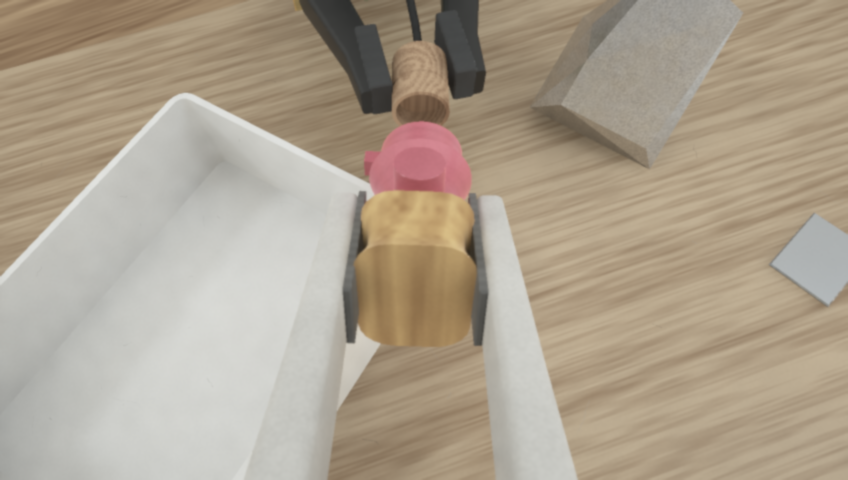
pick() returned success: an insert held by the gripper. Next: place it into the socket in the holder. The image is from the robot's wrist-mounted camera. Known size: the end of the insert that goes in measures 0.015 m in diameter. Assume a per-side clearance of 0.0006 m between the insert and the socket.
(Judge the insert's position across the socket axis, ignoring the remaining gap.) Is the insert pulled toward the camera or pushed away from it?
pulled

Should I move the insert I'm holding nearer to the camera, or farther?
I should move it farther.

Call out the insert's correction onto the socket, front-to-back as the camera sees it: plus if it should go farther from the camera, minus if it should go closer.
+2.0 mm

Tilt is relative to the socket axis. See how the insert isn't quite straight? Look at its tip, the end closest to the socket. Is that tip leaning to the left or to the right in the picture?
Right

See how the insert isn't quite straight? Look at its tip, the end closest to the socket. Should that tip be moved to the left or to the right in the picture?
Left

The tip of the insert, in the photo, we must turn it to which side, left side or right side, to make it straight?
left

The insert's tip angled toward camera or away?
away

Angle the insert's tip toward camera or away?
toward
